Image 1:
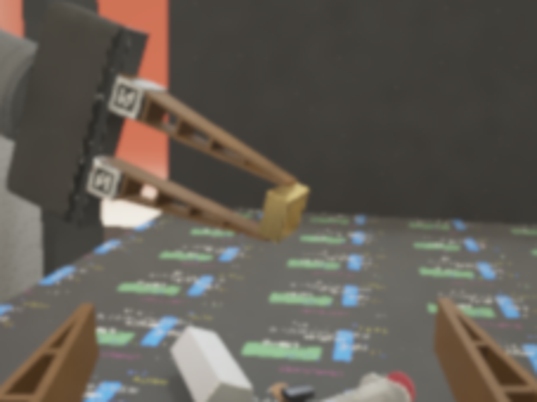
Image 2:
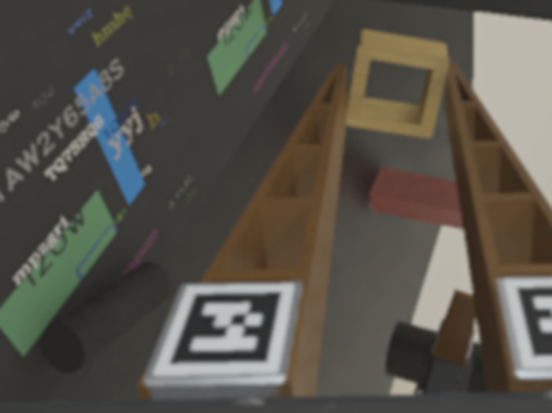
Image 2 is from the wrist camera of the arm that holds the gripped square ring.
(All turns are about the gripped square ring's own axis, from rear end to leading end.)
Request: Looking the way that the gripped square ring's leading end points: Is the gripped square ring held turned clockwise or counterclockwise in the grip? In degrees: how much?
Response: clockwise, 11°

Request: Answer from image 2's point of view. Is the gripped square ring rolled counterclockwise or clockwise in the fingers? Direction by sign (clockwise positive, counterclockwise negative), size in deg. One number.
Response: 11

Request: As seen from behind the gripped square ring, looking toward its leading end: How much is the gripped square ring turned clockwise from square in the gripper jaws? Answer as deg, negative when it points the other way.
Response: 11
